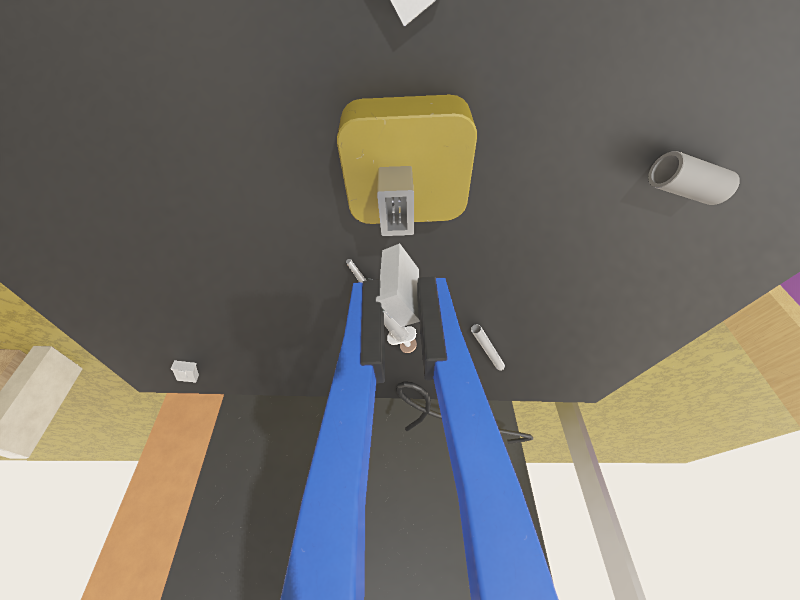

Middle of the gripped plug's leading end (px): (401, 259)
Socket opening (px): (396, 214)
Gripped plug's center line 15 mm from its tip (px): (399, 289)
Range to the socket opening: 13.5 cm
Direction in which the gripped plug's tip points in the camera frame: [0.03, -0.79, 0.61]
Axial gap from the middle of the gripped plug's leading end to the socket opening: 14.3 mm
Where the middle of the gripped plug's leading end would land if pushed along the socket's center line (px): (400, 234)
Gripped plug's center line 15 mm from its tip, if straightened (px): (402, 289)
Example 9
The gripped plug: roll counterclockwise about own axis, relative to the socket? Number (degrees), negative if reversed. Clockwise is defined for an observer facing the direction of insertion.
27
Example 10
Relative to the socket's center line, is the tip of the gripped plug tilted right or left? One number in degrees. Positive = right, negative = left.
3
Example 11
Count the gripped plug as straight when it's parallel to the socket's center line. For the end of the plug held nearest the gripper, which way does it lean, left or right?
left
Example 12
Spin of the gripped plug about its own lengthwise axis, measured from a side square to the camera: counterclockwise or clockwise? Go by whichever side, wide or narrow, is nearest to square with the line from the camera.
Counterclockwise
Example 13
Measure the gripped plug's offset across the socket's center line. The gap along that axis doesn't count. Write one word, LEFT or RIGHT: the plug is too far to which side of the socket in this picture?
RIGHT
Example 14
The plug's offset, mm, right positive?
1.3 mm
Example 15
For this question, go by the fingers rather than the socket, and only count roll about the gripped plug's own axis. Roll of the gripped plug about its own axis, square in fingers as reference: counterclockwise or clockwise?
Counterclockwise
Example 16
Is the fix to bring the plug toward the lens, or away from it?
Toward the lens, 10.3 mm.
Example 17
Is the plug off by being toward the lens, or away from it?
Away from the lens, 10.3 mm.
